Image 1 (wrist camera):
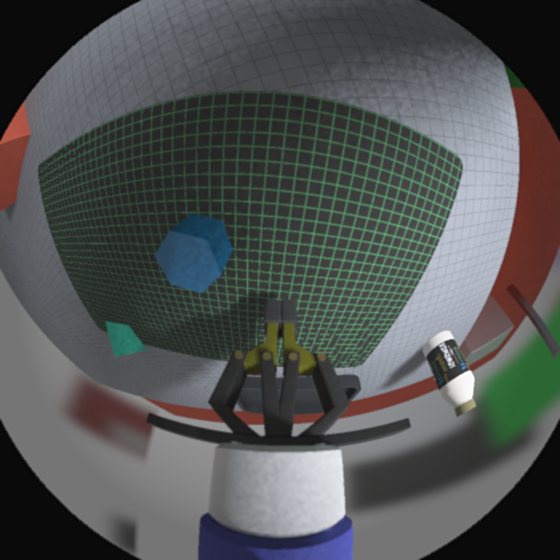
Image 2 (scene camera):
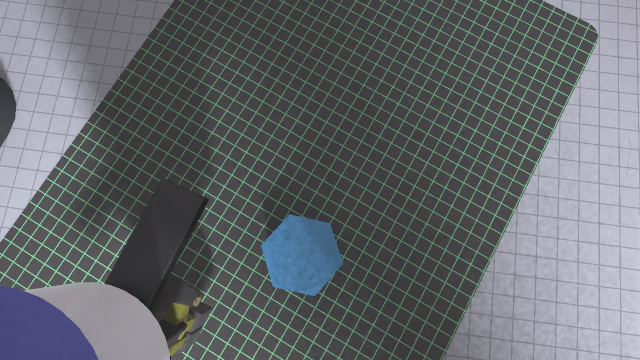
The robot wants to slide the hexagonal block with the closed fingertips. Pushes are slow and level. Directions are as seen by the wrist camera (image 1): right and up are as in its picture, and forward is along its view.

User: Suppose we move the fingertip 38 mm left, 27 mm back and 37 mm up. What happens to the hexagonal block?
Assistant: It slides, and turns counterclockwise by about 30° (seen from above).
